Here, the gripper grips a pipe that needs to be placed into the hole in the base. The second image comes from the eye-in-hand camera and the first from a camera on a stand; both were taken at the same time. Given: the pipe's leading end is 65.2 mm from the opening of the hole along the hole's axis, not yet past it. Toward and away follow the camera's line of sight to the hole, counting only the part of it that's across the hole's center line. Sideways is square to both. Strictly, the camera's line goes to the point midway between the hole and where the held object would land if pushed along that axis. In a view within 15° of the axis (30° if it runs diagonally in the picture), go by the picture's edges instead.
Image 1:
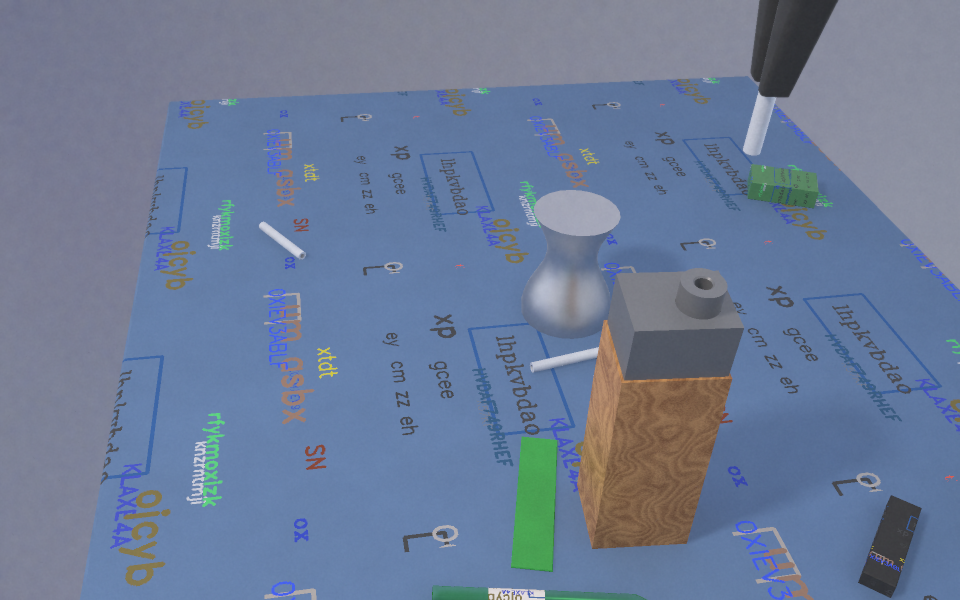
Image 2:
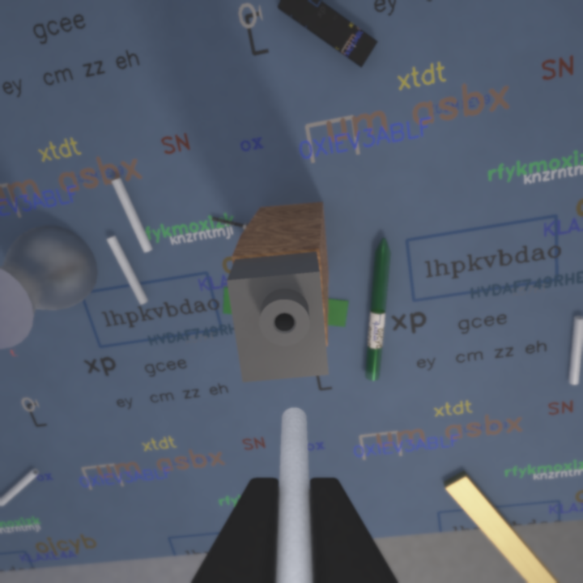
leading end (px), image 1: (751, 150)
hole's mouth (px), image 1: (703, 282)
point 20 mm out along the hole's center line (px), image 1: (714, 244)
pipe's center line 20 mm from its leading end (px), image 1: (765, 101)
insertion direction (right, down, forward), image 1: [-0.04, 0.75, 0.66]
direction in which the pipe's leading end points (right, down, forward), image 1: [-0.04, 0.75, 0.66]
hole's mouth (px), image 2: (284, 322)
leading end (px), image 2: (294, 418)
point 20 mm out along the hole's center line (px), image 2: (283, 347)
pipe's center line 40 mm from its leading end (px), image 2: (294, 552)
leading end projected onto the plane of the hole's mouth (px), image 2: (294, 315)
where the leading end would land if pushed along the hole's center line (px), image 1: (712, 288)
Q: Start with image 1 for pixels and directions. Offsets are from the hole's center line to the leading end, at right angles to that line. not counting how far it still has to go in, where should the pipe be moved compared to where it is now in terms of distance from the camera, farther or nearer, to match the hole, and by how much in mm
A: farther, 2 mm
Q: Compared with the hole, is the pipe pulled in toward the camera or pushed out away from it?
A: Pulled in
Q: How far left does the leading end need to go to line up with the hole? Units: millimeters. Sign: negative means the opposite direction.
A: 4
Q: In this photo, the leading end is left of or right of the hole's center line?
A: right
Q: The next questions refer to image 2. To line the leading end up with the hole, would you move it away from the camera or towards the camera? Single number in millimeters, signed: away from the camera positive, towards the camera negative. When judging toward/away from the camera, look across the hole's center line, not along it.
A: 3
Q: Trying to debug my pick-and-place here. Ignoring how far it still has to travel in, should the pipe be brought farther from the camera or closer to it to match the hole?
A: Farther
